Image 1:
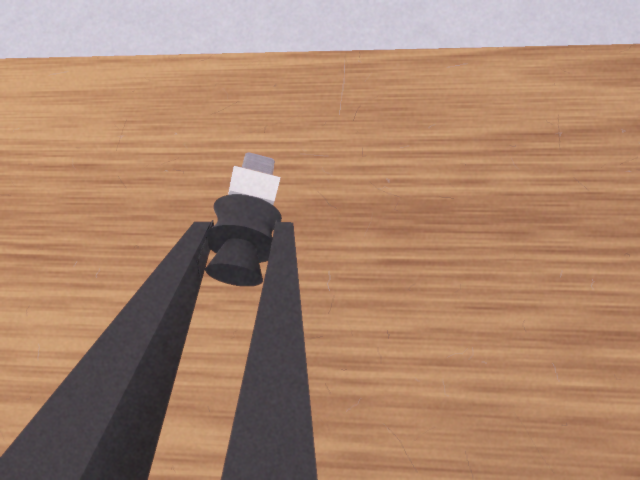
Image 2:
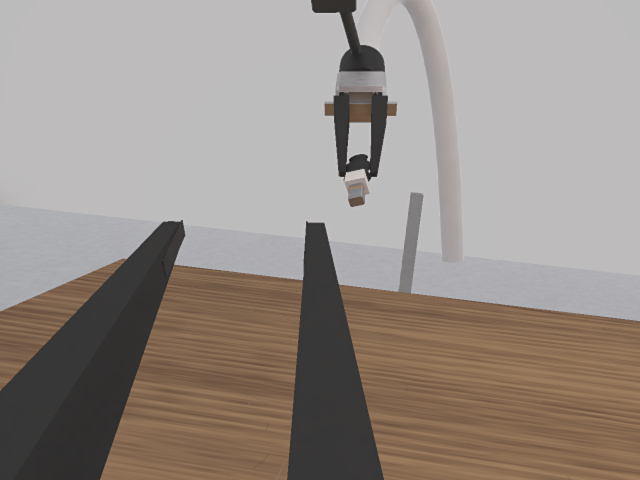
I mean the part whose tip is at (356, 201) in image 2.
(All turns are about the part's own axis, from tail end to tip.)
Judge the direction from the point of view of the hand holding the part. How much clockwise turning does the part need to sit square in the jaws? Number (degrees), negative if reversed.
-16

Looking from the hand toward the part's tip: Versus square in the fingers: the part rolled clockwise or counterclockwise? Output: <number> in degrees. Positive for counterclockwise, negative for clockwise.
-16

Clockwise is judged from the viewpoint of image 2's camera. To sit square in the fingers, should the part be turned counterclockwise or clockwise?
Clockwise
